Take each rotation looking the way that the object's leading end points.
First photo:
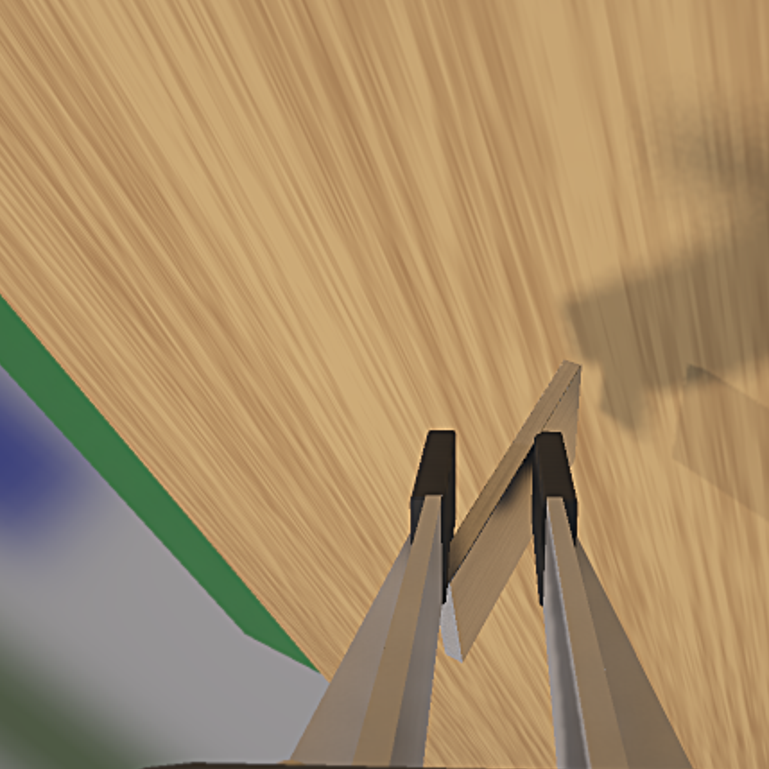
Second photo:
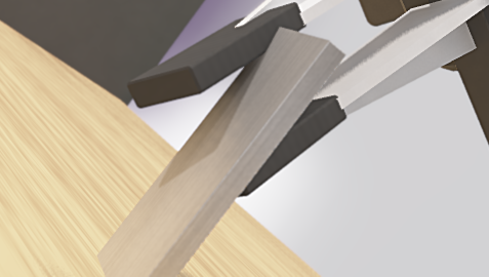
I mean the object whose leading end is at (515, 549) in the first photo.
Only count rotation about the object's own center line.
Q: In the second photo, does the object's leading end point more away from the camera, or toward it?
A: Toward
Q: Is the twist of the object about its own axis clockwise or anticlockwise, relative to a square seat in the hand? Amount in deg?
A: Clockwise, 27°
